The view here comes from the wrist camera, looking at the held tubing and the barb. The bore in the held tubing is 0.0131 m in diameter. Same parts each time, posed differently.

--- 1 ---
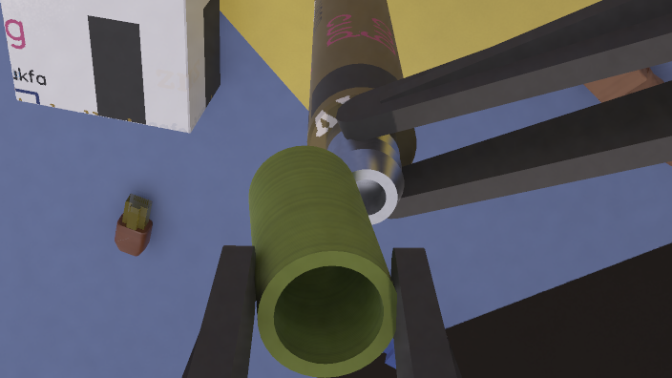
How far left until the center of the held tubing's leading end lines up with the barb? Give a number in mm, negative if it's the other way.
-9.8

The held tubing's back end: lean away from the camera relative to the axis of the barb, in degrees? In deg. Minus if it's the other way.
-4

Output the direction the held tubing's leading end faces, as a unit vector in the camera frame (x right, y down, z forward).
[-0.10, -0.30, 0.95]

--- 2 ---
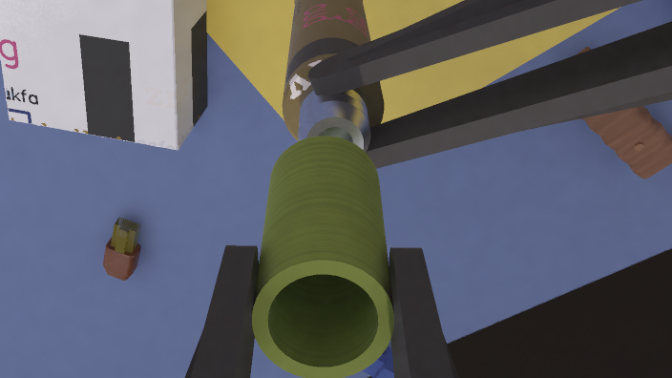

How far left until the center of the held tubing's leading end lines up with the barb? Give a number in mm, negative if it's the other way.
-1.8

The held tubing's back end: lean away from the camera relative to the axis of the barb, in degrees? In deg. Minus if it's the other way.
4

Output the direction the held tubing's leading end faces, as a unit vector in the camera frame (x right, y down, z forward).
[0.01, -0.37, 0.93]
